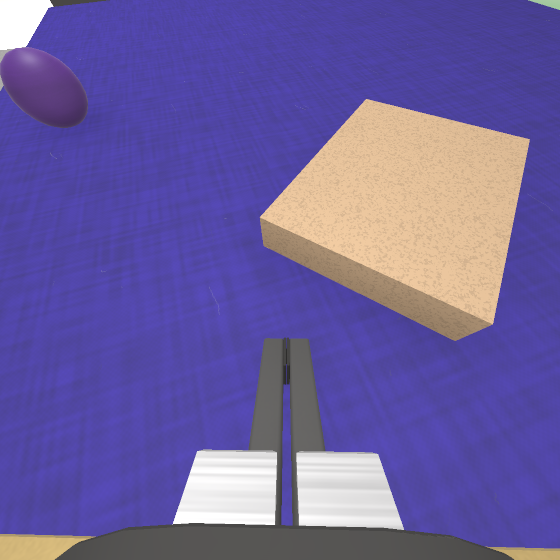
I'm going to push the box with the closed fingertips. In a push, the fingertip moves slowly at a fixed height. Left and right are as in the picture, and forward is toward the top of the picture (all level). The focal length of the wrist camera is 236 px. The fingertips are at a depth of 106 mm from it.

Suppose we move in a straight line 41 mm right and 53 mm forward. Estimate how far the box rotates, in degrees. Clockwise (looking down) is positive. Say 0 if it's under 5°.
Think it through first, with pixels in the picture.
The push goes from (286, 346) to (358, 249).
In the picture, it goes mostly up.
The center of mass is at (400, 191).
The push's line passes through the center of mass.
Pushing up, through the center of mass, slides it with almost no turn.
Answer: 0

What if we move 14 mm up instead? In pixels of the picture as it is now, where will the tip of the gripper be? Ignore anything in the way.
(286, 337)

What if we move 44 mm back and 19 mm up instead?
(288, 483)
